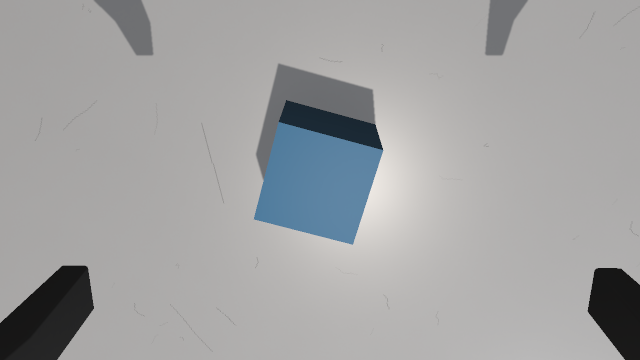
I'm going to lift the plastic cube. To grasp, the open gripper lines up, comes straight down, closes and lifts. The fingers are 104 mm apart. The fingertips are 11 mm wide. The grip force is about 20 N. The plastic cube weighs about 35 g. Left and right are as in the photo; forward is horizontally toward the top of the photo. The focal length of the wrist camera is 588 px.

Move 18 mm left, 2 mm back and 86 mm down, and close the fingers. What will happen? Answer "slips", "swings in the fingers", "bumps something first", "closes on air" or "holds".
holds

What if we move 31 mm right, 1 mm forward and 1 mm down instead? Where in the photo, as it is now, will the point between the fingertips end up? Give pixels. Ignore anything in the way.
(487, 285)

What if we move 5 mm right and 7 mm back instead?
(362, 320)

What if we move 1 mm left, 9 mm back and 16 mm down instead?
(334, 289)

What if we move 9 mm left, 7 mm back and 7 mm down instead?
(297, 299)

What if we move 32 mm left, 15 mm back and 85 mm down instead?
(244, 204)

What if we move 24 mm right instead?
(452, 290)
